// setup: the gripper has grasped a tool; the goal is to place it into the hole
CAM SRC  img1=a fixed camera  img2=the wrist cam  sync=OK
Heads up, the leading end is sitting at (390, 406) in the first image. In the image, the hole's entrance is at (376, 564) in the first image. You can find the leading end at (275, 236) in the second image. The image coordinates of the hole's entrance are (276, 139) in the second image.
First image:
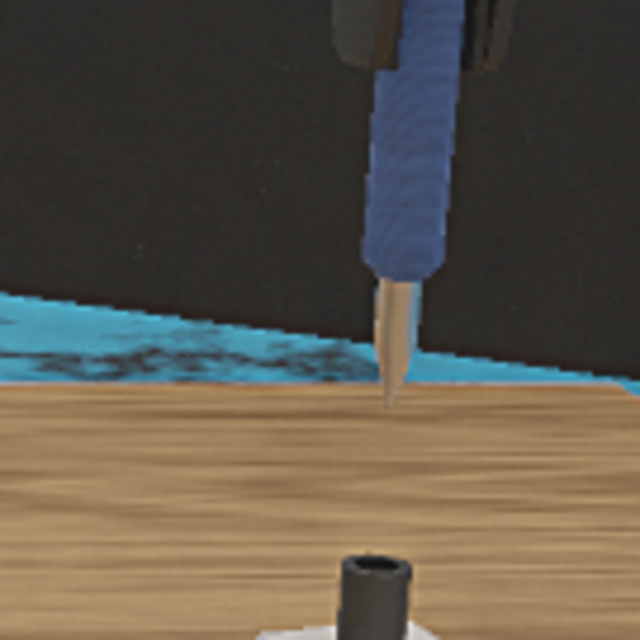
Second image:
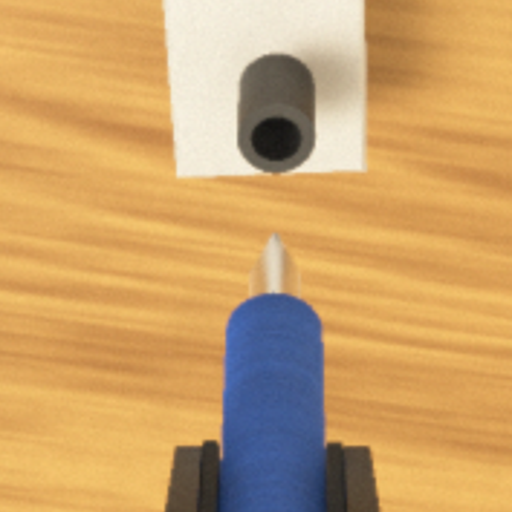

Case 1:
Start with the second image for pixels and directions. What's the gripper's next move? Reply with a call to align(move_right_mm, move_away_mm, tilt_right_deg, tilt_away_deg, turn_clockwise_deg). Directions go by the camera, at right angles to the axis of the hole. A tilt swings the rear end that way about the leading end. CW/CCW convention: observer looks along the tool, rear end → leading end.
align(0.1, 0.0, 0, 0, 0)
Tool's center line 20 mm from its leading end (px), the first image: (403, 243)
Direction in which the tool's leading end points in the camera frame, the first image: [-0.08, 0.92, 0.38]
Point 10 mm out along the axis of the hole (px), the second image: (276, 184)
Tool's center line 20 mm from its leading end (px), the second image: (274, 345)
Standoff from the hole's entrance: 0.0204 m
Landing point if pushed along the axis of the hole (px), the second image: (275, 139)
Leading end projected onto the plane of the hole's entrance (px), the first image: (377, 564)
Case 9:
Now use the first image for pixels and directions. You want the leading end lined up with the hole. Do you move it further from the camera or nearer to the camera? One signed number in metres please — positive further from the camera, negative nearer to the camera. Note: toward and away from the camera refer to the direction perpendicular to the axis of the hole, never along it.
0.0000
